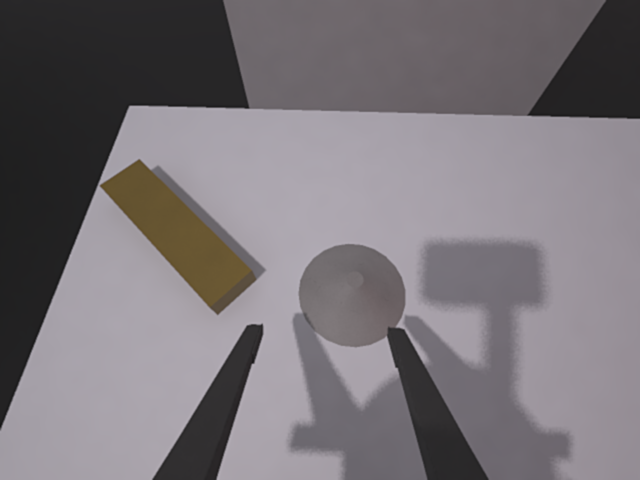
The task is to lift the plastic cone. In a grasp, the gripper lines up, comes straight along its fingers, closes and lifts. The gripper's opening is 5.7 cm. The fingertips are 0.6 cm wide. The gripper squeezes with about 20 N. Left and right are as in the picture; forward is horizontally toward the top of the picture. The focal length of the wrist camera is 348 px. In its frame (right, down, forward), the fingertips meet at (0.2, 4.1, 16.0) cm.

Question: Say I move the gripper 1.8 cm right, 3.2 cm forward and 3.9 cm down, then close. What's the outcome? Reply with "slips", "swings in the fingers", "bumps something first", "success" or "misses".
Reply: slips

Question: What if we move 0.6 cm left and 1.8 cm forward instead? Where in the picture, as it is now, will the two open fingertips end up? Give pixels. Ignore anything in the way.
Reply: (254, 290) and (372, 293)

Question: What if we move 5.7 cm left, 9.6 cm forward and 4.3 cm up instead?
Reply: (144, 104) and (264, 105)
